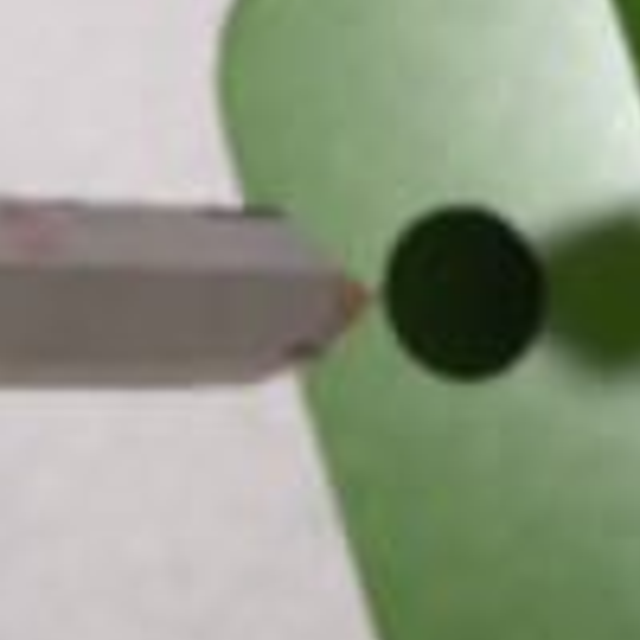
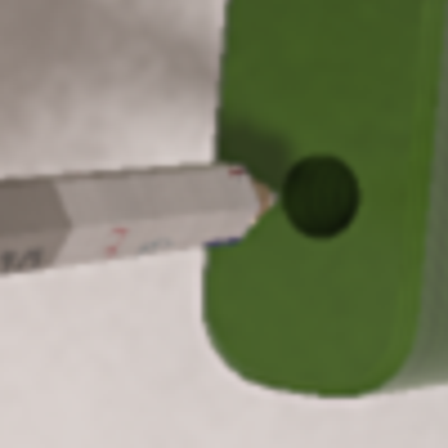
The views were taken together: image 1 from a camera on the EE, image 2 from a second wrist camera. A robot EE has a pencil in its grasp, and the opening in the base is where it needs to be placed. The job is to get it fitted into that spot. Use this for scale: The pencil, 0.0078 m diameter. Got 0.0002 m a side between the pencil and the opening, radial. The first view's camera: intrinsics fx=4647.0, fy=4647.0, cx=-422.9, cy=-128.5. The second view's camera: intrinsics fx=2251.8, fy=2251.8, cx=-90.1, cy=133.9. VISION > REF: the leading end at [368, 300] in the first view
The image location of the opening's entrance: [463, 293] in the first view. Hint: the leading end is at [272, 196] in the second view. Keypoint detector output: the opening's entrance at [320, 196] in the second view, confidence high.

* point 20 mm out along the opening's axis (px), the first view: [261, 314]
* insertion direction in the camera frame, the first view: [0.58, 0.03, 0.81]
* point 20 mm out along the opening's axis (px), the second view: [221, 195]
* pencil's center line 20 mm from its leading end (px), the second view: [164, 208]
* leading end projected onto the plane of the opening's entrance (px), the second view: [319, 197]
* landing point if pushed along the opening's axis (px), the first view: [464, 290]

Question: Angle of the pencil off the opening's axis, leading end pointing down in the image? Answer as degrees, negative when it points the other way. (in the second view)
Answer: -3

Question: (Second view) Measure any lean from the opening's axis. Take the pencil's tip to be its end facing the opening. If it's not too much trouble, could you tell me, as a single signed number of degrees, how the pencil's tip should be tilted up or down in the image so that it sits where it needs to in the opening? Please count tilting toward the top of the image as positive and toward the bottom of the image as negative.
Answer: -3°
